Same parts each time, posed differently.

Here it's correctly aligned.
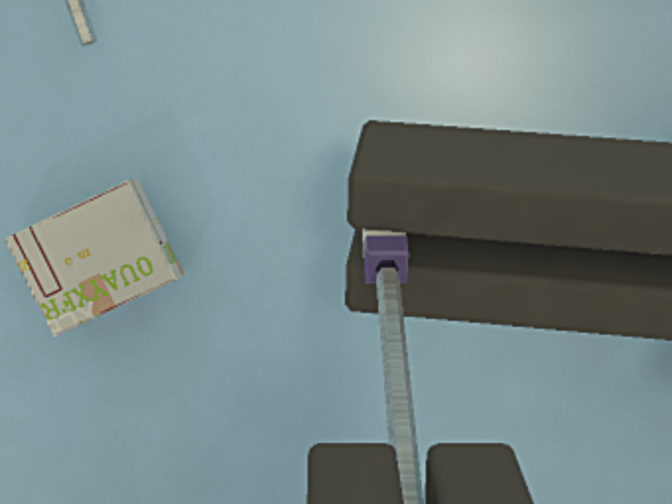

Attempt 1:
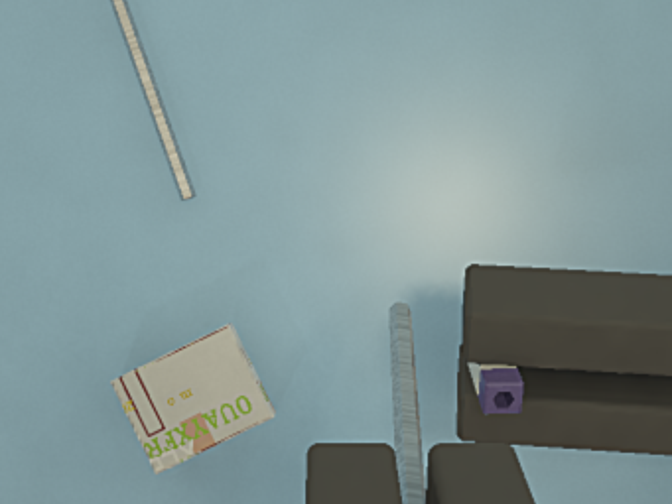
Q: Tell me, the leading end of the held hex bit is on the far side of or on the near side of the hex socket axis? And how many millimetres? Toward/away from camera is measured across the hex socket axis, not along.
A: Near side, 23.3 mm
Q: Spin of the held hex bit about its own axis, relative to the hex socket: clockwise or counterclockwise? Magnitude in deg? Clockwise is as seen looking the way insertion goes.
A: Clockwise, 9.6°
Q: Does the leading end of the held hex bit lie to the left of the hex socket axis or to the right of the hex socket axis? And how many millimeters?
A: Left, 12.7 mm
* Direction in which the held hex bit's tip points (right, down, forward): [0.01, -0.45, 0.89]
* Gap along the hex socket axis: 2.1 mm

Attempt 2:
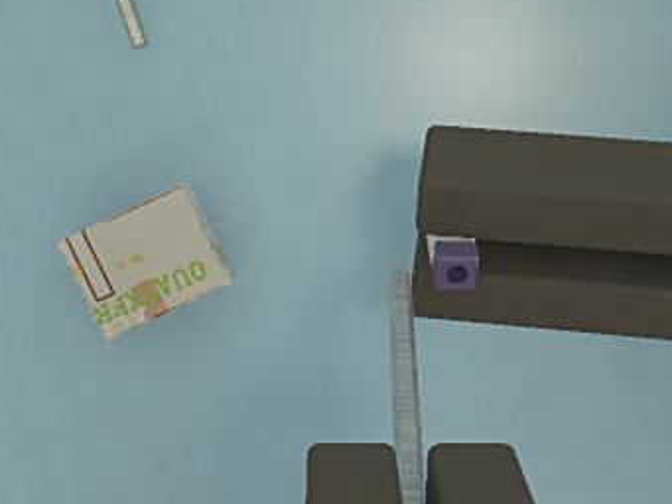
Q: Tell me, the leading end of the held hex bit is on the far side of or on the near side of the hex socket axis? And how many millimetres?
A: Near side, 1.7 mm
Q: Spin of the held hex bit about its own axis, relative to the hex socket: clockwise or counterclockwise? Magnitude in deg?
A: 0.0°
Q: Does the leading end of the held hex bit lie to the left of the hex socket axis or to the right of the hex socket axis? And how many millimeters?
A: Left, 9.1 mm
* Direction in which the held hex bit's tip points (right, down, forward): [0.01, -0.56, 0.83]
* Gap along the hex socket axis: 0.2 mm

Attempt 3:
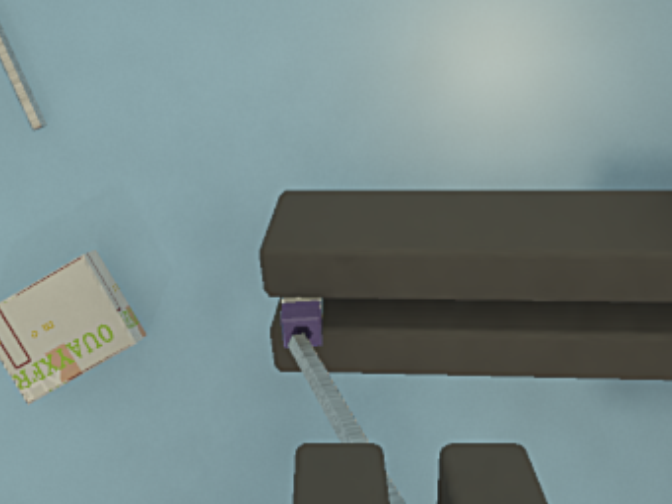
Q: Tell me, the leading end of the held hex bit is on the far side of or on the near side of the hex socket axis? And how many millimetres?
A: Near side, 4.2 mm
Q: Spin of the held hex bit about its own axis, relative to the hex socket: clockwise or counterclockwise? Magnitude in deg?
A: Clockwise, 3.5°
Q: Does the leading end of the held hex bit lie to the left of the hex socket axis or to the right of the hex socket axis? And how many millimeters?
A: Left, 0.5 mm
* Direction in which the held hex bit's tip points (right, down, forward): [-0.26, -0.35, 0.90]
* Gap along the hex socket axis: 8.3 mm

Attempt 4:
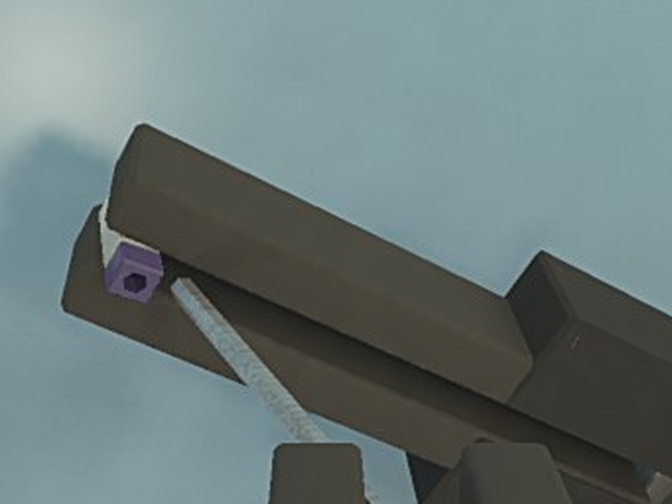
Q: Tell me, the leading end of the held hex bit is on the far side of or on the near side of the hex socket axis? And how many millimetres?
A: Far side, 1.5 mm
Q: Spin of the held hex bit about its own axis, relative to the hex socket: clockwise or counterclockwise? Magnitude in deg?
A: Counterclockwise, 11.5°
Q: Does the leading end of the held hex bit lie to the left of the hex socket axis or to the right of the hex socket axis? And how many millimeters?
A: Right, 6.6 mm
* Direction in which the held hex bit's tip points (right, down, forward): [-0.54, -0.53, 0.66]
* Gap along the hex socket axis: 0.7 mm

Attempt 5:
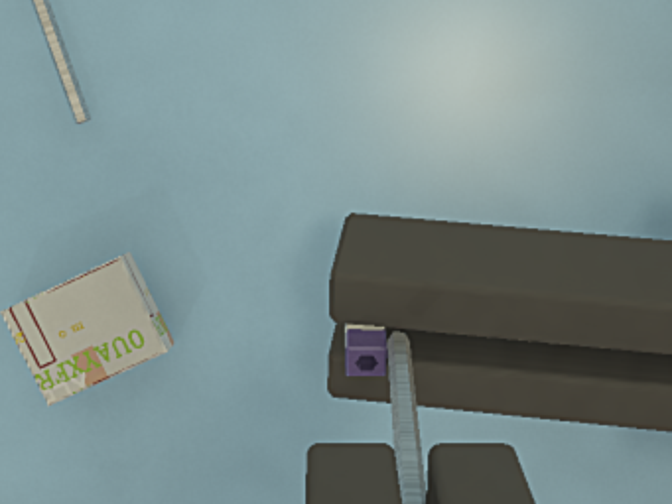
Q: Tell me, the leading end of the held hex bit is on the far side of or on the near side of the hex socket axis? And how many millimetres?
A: Near side, 4.6 mm
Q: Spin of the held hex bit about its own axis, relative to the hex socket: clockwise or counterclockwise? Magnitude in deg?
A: Counterclockwise, 0.3°
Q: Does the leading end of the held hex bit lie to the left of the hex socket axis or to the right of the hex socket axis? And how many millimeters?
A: Right, 5.6 mm
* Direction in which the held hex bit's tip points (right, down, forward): [0.01, -0.35, 0.94]
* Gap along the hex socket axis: 0.5 mm

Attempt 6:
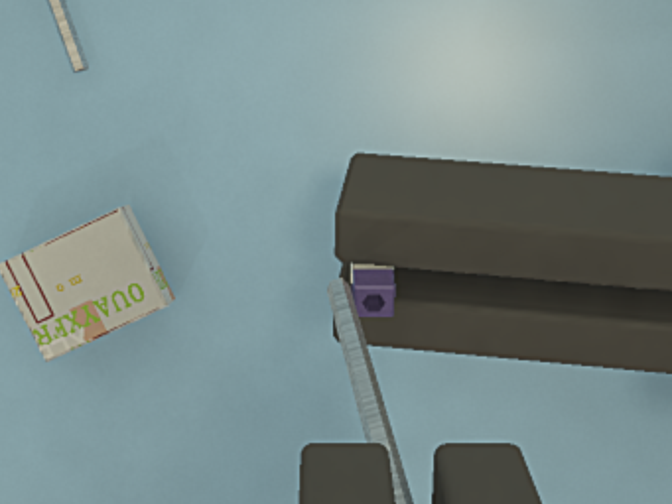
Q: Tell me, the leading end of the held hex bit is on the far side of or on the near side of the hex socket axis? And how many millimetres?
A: Near side, 3.7 mm
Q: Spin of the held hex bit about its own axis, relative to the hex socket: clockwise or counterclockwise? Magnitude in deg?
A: Counterclockwise, 14.9°
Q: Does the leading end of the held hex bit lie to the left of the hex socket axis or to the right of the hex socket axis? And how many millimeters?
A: Left, 5.7 mm
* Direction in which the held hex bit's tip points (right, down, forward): [-0.15, -0.53, 0.84]
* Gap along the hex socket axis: 0.4 mm

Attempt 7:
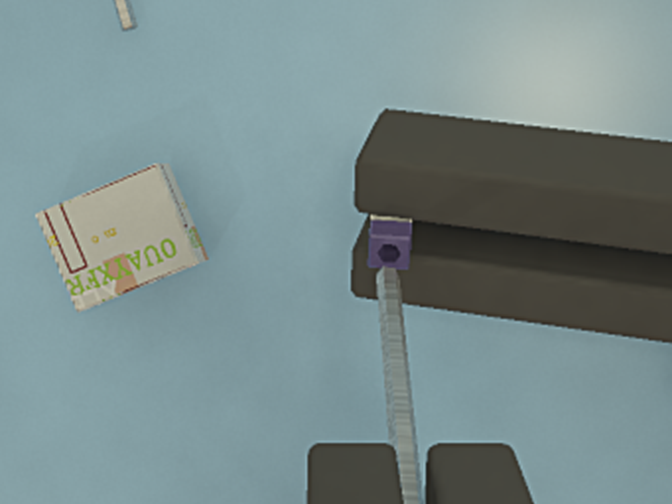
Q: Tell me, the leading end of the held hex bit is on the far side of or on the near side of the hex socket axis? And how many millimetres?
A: Far side, 2.0 mm
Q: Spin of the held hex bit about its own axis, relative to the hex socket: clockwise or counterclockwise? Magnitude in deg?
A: Clockwise, 2.8°
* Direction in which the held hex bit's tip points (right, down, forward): [-0.02, -0.56, 0.83]
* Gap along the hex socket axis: 3.4 mm
